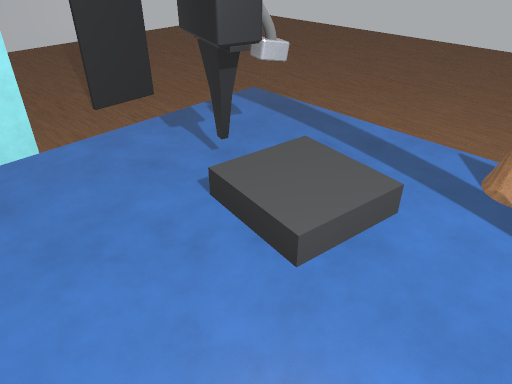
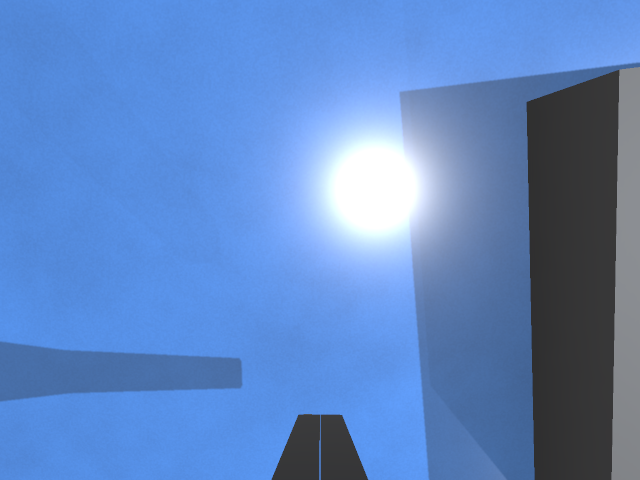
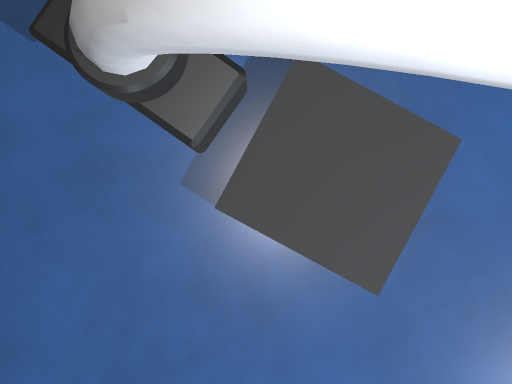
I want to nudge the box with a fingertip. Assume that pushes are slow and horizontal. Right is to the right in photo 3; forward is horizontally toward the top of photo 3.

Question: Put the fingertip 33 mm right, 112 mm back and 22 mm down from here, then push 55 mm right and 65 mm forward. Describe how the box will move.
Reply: It slides, and turns clockwise by about 25° (seen from above).
